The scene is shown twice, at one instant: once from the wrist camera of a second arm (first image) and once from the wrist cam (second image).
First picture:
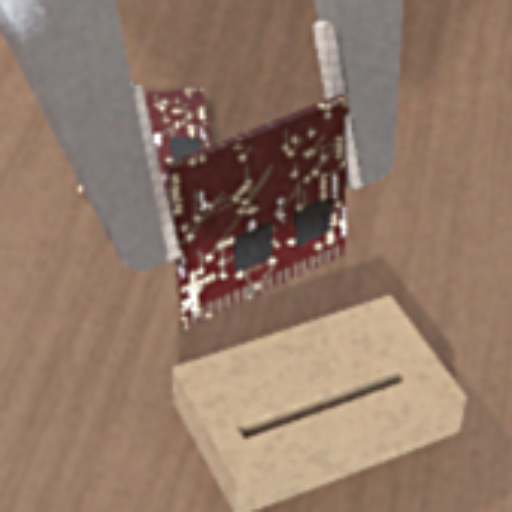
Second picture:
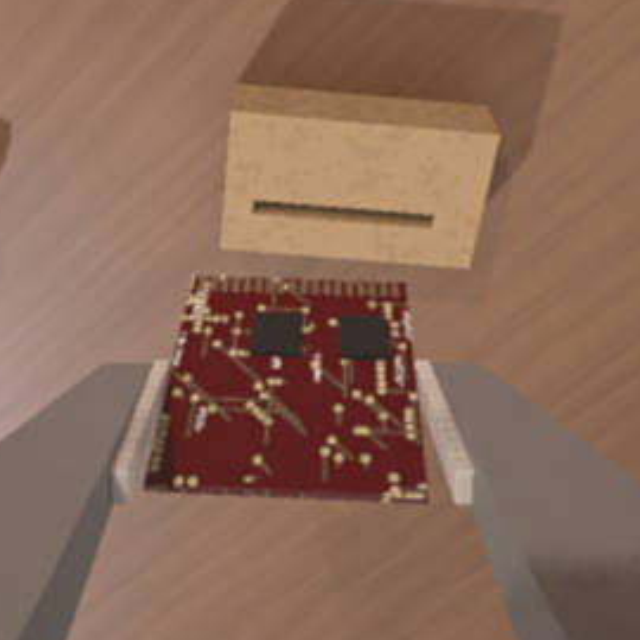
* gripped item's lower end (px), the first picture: [264, 289]
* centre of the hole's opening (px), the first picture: [323, 403]
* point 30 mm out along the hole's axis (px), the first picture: [330, 309]
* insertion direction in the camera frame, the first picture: [-0.06, 0.77, 0.63]
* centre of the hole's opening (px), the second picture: [344, 214]
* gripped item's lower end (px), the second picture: [298, 281]
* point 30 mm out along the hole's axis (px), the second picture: [353, 311]
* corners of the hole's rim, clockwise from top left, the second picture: [254, 200], [435, 215], [432, 228], [252, 213]
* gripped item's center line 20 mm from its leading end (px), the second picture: [293, 366]
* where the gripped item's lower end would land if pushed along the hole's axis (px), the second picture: [297, 178]
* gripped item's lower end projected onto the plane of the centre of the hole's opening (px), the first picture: [261, 392]

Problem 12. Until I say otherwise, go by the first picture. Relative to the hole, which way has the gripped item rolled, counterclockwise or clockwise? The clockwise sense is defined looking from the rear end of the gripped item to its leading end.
counterclockwise

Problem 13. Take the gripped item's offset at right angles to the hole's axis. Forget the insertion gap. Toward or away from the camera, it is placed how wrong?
Too far away from the camera

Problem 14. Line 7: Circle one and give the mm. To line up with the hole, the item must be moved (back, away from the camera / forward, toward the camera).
Forward, toward the camera, 2.1 mm

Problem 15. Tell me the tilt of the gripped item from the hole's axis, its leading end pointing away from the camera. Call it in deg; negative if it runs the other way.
+1

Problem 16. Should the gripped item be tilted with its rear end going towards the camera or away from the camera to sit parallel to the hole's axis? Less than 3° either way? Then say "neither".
neither

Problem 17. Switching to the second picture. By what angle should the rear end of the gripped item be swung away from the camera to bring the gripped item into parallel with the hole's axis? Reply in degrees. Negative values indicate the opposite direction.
+1

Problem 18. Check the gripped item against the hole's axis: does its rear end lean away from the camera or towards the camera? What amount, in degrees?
1° towards
